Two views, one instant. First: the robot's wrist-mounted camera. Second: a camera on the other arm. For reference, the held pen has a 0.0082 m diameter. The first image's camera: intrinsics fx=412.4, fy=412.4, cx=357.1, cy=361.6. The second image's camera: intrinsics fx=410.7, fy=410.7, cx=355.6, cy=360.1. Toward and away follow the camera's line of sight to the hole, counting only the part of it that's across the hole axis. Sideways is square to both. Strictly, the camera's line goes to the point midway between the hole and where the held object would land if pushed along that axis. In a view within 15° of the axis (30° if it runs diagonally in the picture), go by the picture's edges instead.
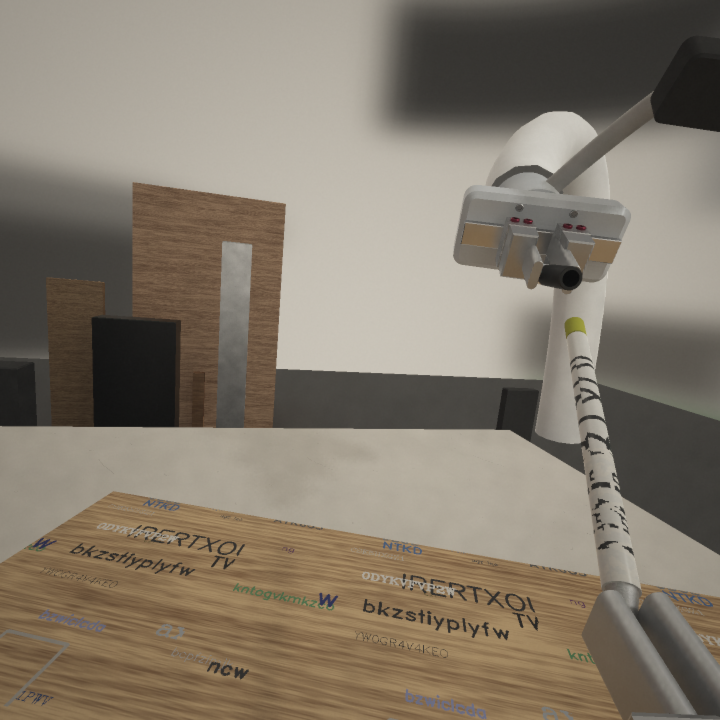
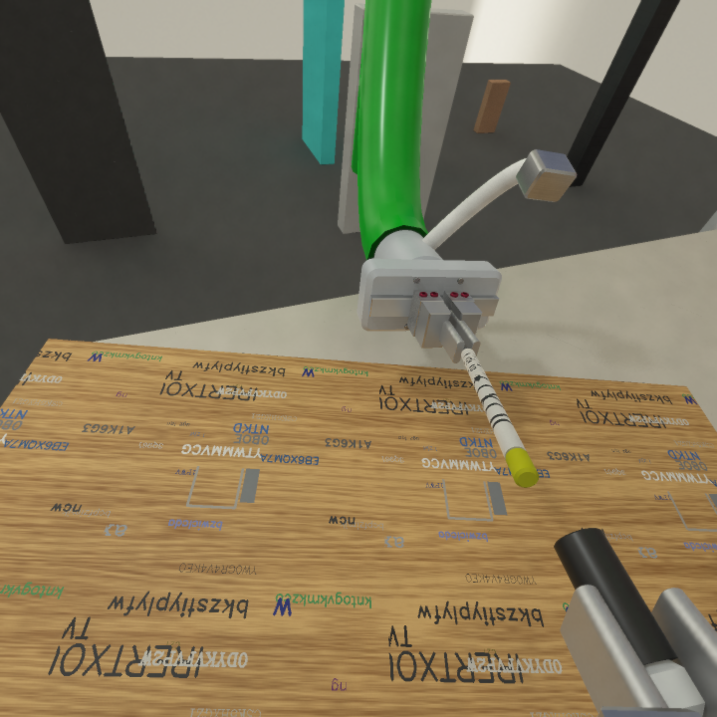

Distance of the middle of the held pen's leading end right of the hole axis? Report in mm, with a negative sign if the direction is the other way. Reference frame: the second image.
-4.6
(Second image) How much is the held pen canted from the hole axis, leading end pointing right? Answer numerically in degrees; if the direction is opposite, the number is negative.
-1
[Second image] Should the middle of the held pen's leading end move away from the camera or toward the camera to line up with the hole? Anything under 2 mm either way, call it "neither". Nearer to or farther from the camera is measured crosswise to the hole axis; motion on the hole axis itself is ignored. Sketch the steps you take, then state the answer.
The second image: leading end at (527, 479), hole at (577, 538)
The first image: leading end at (574, 323), hole at (570, 278)
Let g be the gap along the axis, d the offset away from the second image's camera, and s the offset to the right in the second image
s ≈ -4.6 mm
In the second image it looks 20.8 mm out along the axis: 0.97 g - 0.26 d = 20.8
In the first image it looks 19.7 mm across the axis (down is positive): 0.84 d - 0.54 s = 19.7
Solving: g = 26.9 mm, d = 20.5 mm
=> toward
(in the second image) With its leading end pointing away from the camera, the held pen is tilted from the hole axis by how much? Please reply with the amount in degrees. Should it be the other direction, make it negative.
-28
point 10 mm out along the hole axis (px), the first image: (581, 279)
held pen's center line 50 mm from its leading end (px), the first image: (585, 391)
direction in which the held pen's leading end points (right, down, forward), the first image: [0.31, -0.57, 0.76]
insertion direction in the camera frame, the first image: [0.00, -0.27, 0.96]
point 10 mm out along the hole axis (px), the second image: (556, 501)
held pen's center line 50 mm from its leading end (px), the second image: (494, 410)
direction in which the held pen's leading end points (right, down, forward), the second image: [-0.09, 0.35, -0.93]
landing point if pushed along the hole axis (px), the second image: (570, 563)
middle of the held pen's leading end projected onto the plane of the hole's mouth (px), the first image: (547, 314)
